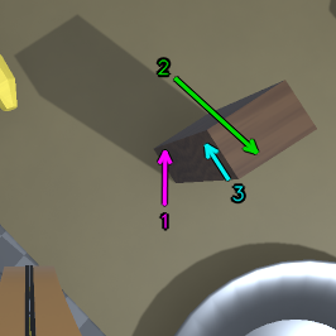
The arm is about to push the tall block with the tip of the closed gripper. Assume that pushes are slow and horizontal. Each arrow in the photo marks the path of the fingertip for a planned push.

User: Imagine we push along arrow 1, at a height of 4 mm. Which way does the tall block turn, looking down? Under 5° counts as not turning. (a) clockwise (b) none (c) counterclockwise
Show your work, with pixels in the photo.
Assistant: The push goes from [164, 204] to [165, 152].
In the photo, it goes mostly up.
The center of mass is at [220, 140]. Projected to the push's height, it's at [194, 147].
The push's line passes left of the center of mass.
Pushing up, left of the center of mass, turns it clockwise.
Answer: a
